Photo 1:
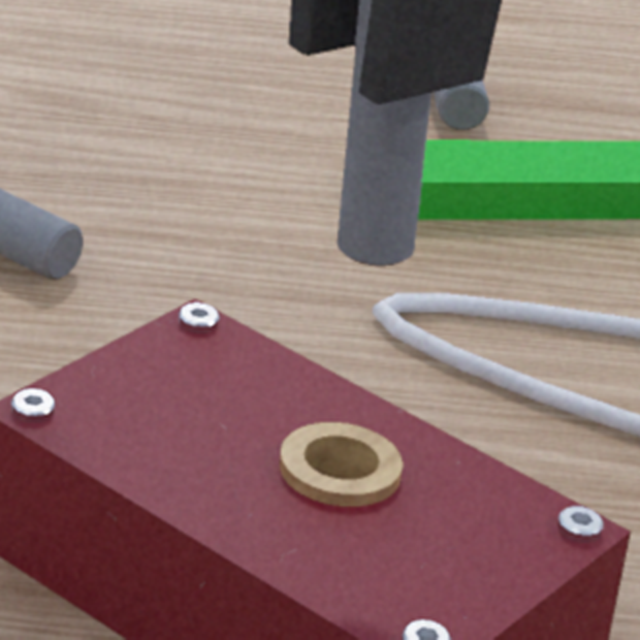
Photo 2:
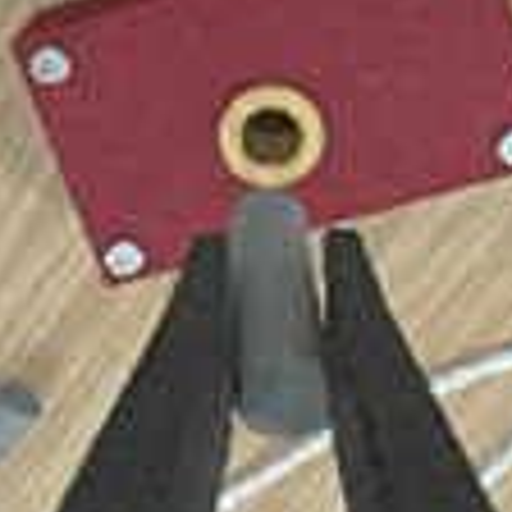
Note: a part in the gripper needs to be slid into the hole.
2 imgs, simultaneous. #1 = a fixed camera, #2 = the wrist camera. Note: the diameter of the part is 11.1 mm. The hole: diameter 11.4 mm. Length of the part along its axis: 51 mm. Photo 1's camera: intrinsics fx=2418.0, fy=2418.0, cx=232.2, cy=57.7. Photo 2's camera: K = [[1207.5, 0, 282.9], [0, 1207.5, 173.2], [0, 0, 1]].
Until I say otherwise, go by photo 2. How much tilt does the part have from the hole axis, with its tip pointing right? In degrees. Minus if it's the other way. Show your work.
Tip at (268, 220)
50 mm back along its center line: (284, 395)
If it were straight, that would be at (263, 398)
The difference has a component of 21.3 px right
At about 9.1 px/mm, that's 21.3 / 9.1 = 2.3 mm
Its back end leans asin(2.3 / 50) = 3° that way, so its tip points left
Final answer: -3
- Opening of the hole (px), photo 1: (341, 457)
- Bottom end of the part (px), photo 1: (375, 250)
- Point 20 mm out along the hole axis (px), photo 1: (357, 343)
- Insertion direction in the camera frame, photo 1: [-0.10, 0.90, 0.43]
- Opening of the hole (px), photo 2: (271, 137)
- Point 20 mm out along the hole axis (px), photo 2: (270, 178)
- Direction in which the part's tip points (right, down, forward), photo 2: [-0.05, -0.35, 0.94]
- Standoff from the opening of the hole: 35.6 mm
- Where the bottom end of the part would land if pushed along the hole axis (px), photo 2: (270, 141)
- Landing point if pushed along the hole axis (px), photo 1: (345, 456)

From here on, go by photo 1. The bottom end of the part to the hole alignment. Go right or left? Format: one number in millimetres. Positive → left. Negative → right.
0.6
